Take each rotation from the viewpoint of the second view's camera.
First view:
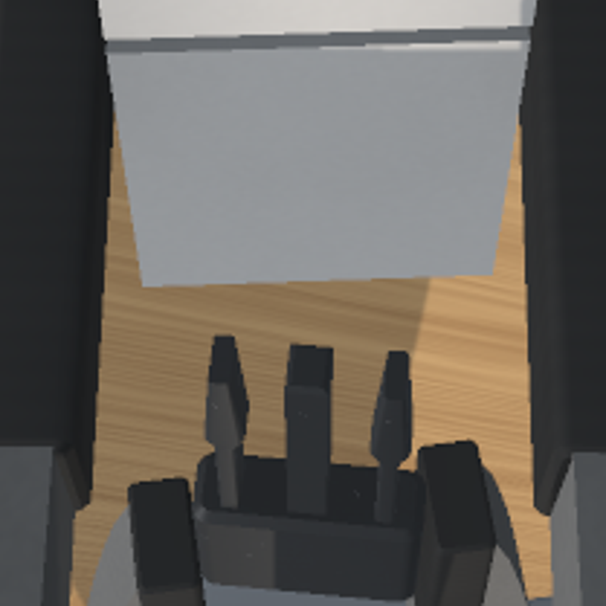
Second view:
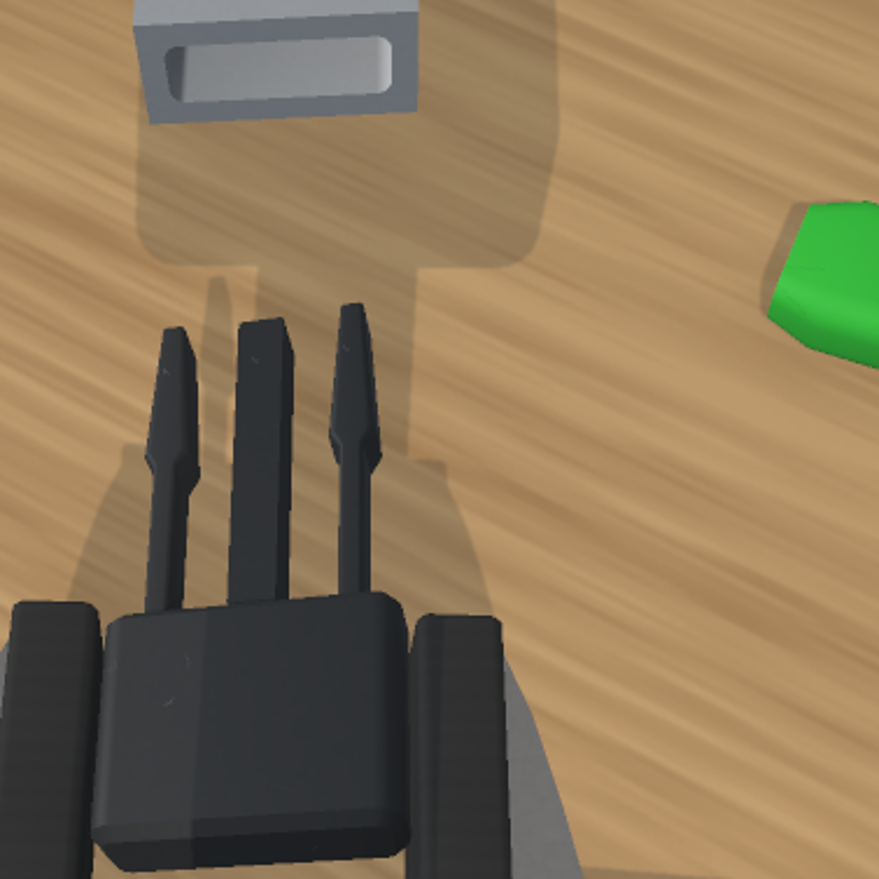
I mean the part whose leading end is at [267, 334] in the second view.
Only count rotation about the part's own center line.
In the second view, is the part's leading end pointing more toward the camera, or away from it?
Away

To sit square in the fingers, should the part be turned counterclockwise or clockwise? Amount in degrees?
Clockwise, 13.7°
